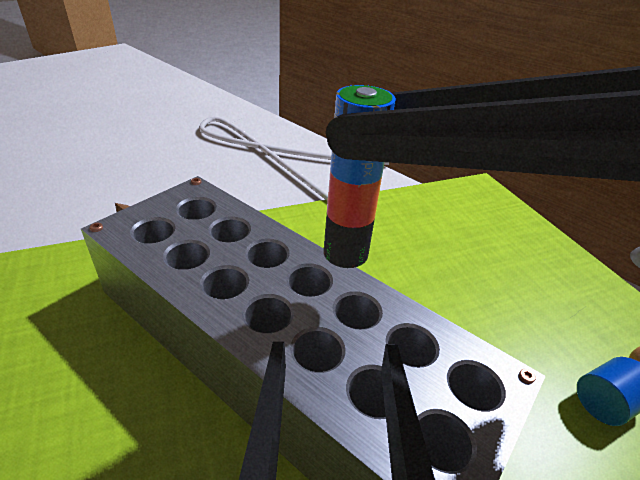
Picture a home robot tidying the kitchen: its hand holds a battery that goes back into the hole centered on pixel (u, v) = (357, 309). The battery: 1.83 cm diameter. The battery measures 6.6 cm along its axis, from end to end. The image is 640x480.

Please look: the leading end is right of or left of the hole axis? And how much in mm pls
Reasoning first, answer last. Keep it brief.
Leading end at [345, 253], hole at [357, 309]
Gap along the axis ≈ 26.6 mm
Pushed straight in, it lands at [339, 298]
Its miss has a component of 19.8 px left
Scale that way ≈ 2.28 px/mm
Offset = 19.8 / 2.28 = 8.7 mm
So: Left, 8.7 mm

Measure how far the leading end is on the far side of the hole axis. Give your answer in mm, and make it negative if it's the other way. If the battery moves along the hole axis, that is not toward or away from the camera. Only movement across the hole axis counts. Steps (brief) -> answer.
Leading end at [345, 253], hole at [357, 309]
Gap along the axis ≈ 26.6 mm
Pushed straight in, it lands at [339, 298]
Its miss has a component of 8.0 px away from the camera
Scale that way ≈ 1.69 px/mm
Offset = 8.0 / 1.69 = 4.7 mm
So: 4.7

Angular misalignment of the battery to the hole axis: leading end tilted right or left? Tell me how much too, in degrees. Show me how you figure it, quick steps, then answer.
Leading end at [345, 253]
50 mm back along its center line: [360, 139]
If it were straight, that would be at [361, 139]
The difference has a component of 1.6 px left
At about 3.03 px/mm, that's 1.6 / 3.03 = 0.5 mm
Its top leans asin(0.5 / 50) = 1° that way, so its leading end points right
So: Right, 1 deg

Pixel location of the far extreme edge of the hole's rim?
[359, 293]

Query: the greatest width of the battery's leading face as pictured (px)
45 px

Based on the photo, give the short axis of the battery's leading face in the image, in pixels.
29 px

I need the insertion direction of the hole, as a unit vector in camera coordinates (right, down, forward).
[-0.07, 0.77, 0.63]

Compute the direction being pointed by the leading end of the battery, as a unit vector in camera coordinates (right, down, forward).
[-0.06, 0.77, 0.63]

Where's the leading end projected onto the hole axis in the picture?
[366, 264]
